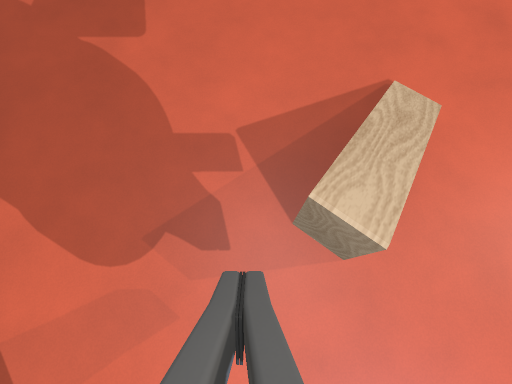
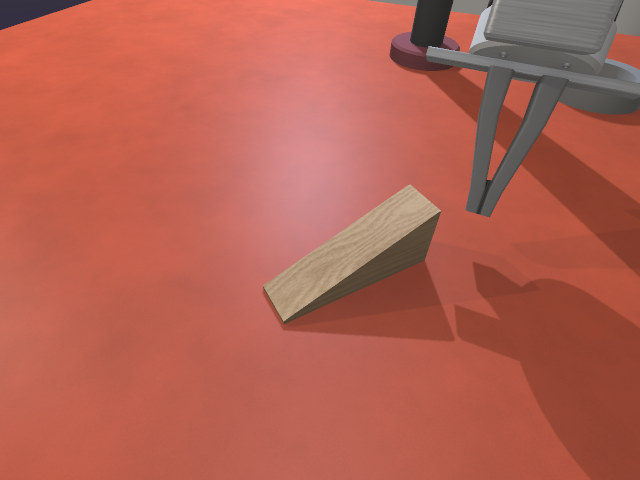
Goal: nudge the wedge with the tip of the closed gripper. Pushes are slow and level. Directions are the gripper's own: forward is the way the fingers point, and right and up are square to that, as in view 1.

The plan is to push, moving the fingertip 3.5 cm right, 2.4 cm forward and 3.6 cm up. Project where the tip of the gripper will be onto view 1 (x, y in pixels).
(329, 178)

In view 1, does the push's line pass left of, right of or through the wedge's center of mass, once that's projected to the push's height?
Left of it

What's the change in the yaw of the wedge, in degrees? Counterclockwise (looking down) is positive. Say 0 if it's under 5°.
-9

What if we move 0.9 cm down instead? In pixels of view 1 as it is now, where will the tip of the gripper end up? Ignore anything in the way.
(243, 312)

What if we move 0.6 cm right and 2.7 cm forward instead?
(260, 254)

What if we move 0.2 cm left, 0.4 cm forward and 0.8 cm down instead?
(237, 304)

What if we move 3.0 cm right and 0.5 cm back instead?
(329, 301)

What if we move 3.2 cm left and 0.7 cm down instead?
(156, 308)

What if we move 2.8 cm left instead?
(166, 291)
